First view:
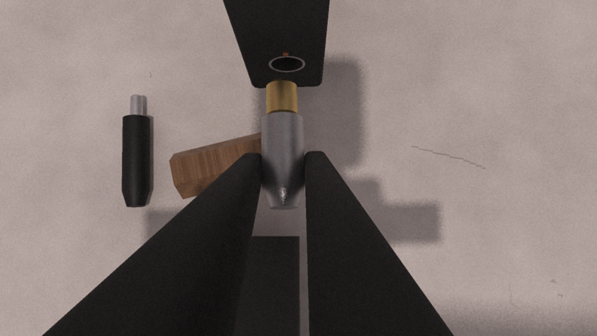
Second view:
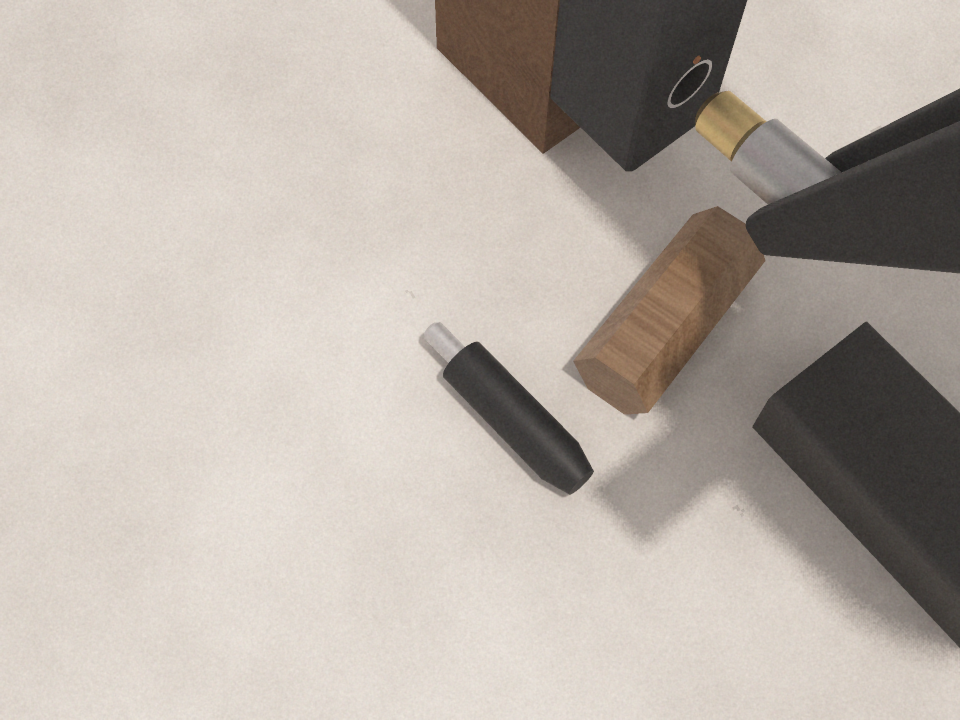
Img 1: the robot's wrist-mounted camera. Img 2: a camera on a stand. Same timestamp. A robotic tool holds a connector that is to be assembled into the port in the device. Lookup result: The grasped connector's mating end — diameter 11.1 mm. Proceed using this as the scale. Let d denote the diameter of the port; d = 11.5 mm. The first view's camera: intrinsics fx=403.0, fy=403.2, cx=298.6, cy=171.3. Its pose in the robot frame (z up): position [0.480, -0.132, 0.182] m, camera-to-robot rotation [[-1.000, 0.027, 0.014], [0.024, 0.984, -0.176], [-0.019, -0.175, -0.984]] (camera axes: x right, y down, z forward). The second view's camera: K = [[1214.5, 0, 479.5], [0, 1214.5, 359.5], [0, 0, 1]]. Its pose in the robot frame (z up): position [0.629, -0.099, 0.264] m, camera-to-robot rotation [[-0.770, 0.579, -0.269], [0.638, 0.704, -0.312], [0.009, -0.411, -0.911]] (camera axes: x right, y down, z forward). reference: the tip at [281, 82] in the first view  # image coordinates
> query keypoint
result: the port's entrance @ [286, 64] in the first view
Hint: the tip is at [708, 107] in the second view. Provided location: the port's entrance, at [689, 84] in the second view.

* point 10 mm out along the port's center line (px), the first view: [287, 90]
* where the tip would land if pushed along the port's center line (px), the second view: [684, 84]
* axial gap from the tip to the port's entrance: 7.7 mm

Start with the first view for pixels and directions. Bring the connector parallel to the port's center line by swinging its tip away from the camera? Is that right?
no

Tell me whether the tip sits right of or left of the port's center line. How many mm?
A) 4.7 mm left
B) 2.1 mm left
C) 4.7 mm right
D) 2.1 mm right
B

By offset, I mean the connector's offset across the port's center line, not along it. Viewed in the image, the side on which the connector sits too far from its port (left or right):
Left

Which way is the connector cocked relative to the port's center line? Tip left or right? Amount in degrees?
0 deg
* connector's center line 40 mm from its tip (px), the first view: [283, 192]
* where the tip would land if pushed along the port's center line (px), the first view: [281, 62]

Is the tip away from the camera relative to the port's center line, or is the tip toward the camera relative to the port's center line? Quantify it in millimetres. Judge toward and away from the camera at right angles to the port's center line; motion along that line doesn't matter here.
toward, 1.3 mm

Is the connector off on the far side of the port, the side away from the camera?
No
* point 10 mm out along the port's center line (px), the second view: [721, 112]
